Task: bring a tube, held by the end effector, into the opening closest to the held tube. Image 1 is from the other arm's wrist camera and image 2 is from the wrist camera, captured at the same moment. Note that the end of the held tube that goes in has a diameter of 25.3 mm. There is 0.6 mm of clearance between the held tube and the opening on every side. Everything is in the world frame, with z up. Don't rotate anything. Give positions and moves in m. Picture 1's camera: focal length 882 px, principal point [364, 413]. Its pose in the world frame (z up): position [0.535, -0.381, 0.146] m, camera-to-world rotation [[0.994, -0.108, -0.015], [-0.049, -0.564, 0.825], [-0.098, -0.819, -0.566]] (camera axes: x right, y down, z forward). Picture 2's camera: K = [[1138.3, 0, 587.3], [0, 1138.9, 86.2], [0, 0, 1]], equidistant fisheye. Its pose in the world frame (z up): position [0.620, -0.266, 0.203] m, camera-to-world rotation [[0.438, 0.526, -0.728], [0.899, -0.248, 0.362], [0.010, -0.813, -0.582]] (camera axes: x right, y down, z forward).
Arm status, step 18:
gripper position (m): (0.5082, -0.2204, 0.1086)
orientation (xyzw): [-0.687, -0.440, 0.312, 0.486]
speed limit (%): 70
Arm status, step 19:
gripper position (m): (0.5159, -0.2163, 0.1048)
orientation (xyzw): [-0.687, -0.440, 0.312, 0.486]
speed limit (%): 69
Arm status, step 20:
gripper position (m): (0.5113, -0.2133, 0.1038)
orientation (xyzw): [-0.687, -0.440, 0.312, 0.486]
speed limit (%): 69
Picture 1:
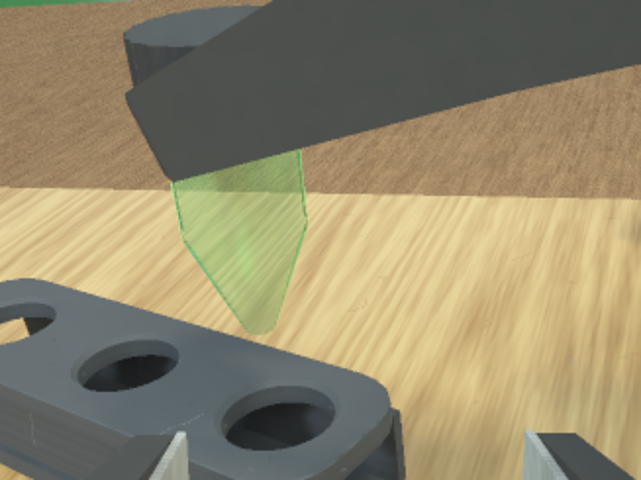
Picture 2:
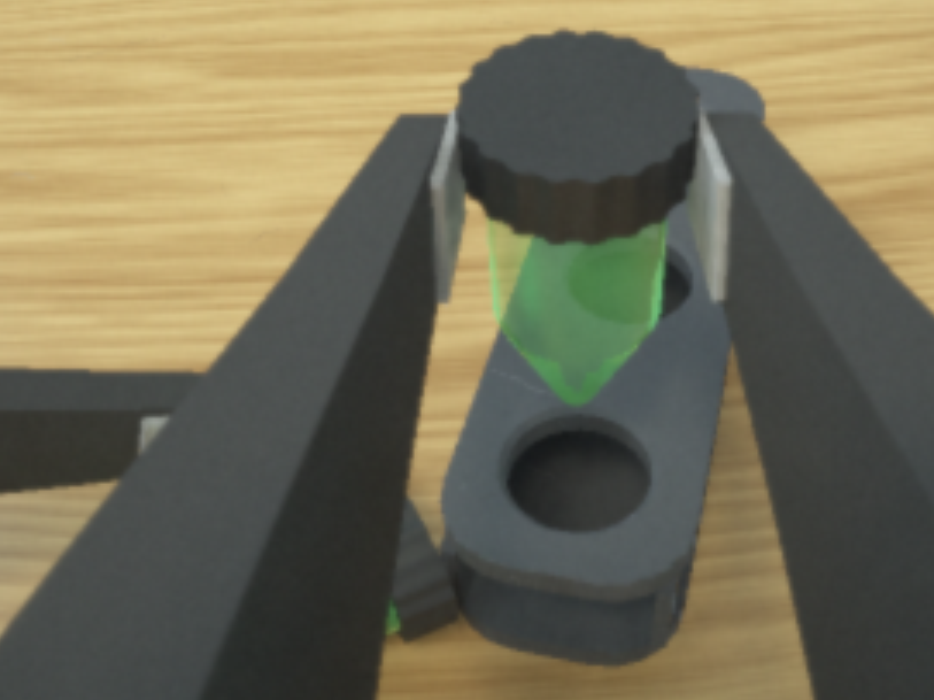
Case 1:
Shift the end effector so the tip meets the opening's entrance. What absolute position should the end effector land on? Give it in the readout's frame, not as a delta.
(0.5114, -0.2128, 0.0812)
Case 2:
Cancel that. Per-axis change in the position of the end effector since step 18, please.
(0.0031, 0.0071, -0.0048)
